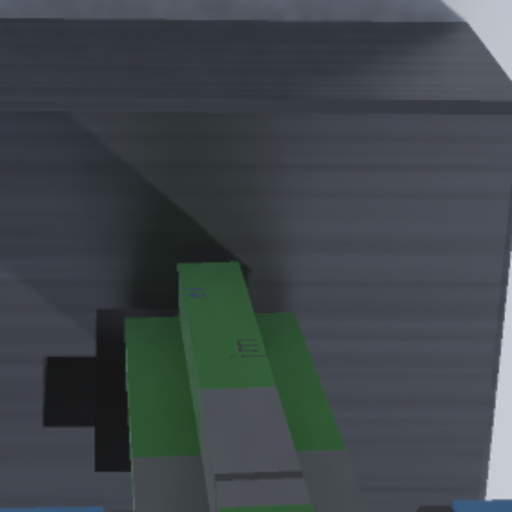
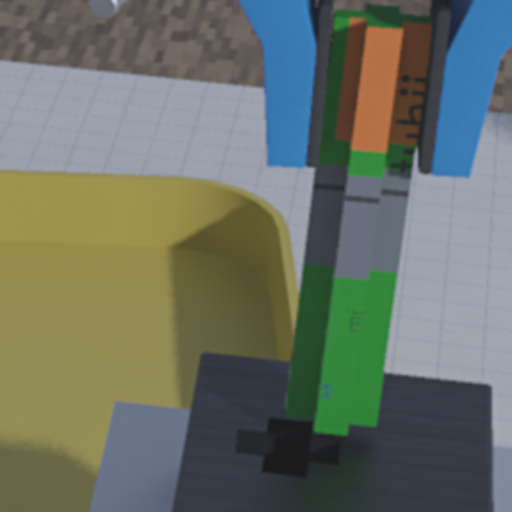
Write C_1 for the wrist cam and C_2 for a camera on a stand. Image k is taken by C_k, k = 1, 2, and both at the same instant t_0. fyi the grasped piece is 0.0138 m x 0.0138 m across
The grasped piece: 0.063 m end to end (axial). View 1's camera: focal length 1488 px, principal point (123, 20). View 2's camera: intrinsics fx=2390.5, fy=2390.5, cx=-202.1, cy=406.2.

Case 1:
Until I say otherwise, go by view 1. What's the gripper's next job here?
Tilt the grasped piece's tail end 8.9° away from the camera, pivoting on its tip. Turn it 2.4° clockwise, as seen from its tail end. Shift the grasped piece 6.5 mm left and 5.6 mm away from the camera. Then slide it straight in.
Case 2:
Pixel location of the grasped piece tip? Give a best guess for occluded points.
(210, 344)
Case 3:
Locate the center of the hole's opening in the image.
(135, 392)
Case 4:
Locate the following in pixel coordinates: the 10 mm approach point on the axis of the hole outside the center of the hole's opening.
(138, 462)
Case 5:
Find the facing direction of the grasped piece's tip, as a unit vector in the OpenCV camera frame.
[-0.02, -0.16, 0.99]
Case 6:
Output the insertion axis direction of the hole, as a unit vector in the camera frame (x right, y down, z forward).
[-0.01, -0.31, 0.95]
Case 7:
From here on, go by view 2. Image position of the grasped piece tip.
(330, 415)
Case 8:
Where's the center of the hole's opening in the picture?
(287, 446)
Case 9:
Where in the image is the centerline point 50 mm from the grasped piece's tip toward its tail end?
(371, 104)
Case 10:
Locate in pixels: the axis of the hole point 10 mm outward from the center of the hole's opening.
(294, 392)
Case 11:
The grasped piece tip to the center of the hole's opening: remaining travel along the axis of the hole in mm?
2.7 mm
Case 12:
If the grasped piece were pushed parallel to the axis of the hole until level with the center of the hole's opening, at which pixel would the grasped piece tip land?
(328, 430)
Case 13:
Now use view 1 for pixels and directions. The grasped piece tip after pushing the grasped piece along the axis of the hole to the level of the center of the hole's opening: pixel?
(207, 327)
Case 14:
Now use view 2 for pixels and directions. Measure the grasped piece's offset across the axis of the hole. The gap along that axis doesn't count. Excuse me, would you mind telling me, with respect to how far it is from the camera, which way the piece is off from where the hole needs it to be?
Too far from the camera
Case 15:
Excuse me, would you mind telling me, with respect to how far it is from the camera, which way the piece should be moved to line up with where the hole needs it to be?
Nearer the camera
